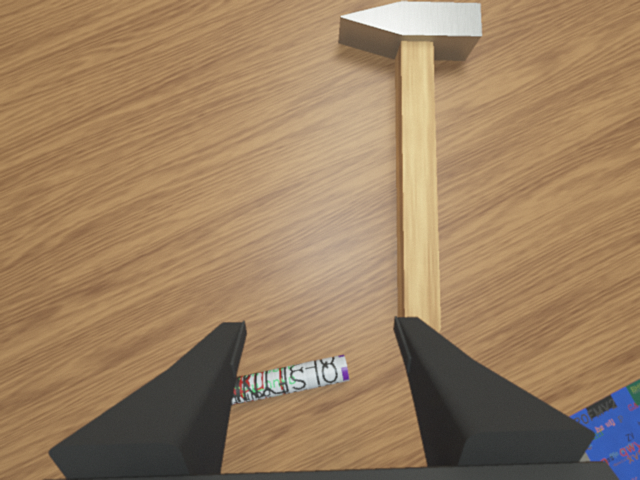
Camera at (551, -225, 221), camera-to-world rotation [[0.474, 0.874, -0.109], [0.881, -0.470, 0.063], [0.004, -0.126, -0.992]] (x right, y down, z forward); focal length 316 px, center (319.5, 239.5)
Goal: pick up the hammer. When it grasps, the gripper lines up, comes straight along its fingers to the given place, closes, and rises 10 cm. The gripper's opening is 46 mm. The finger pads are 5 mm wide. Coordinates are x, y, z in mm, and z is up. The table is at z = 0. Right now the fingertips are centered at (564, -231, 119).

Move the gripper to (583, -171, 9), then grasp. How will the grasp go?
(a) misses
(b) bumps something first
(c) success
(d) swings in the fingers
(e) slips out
d
